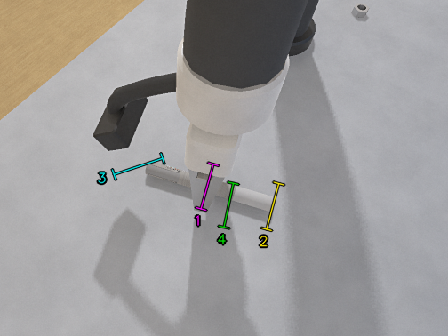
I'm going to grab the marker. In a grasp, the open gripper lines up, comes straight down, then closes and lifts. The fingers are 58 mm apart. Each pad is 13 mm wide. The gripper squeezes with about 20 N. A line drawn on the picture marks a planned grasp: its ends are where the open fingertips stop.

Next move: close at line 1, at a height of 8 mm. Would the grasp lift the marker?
Yes.
